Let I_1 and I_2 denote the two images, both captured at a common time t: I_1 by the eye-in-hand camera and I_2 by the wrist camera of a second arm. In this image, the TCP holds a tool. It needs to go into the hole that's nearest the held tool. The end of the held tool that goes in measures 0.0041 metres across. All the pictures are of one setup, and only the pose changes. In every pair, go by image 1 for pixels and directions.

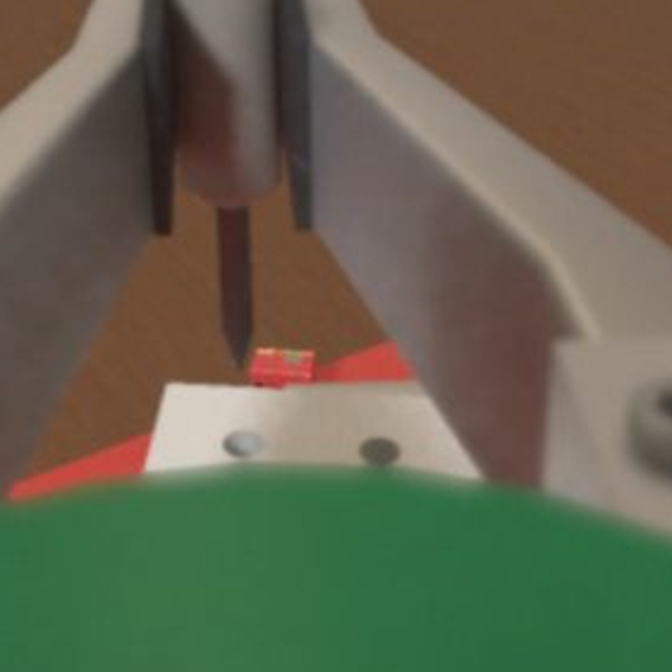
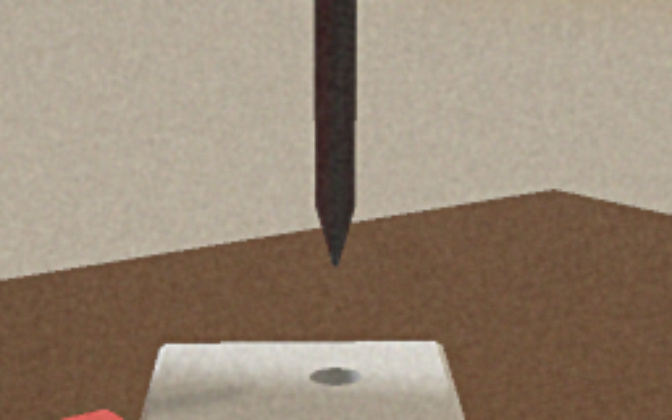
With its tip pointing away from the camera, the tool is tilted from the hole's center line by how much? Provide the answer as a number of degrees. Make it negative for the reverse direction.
0

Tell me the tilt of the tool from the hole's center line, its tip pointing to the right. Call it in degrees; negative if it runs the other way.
0

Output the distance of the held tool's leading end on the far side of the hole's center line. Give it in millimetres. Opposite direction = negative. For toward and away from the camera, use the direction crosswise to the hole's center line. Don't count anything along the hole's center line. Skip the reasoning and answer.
0

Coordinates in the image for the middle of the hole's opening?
(243, 443)

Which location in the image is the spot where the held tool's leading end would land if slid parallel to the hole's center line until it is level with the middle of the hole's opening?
(243, 443)

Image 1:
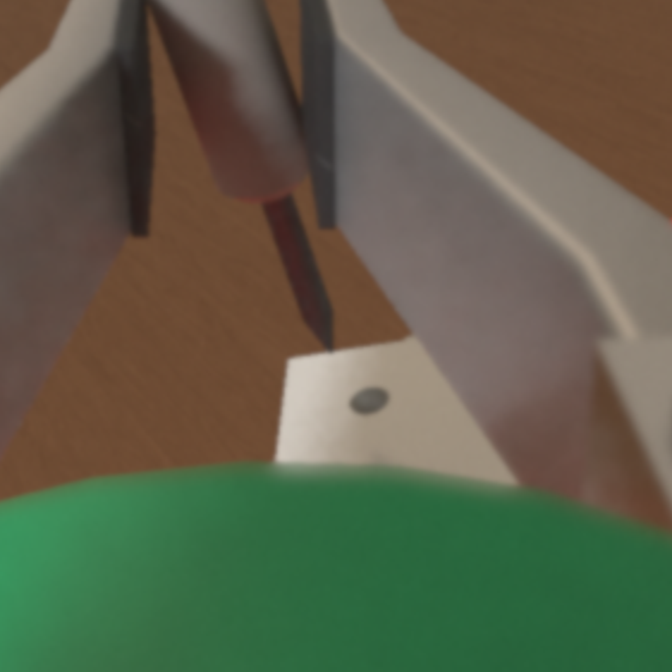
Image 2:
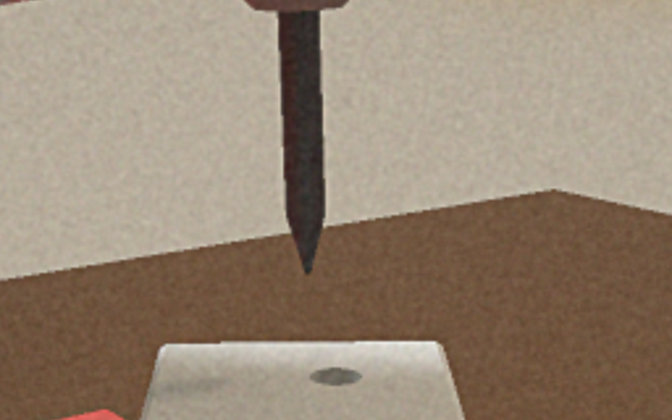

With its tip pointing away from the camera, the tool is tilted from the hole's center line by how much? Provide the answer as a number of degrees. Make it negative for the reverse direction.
1

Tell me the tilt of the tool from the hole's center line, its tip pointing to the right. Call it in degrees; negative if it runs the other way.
1

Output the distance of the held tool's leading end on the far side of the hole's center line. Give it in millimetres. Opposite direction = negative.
-2

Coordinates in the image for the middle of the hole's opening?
(369, 400)

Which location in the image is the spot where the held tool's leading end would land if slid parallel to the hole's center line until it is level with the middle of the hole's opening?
(352, 417)
